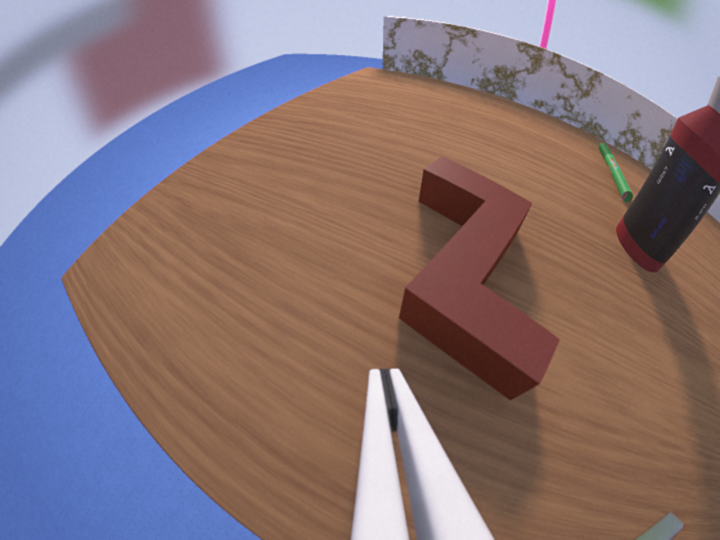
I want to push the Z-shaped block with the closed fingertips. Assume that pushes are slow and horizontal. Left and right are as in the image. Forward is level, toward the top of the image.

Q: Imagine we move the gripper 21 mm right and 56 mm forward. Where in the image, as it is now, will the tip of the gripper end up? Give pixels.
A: [416, 278]

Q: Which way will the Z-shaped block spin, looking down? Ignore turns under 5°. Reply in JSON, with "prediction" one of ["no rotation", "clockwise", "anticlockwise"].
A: {"prediction": "clockwise"}

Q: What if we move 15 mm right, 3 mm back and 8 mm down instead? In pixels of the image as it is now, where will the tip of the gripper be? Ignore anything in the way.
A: [415, 388]
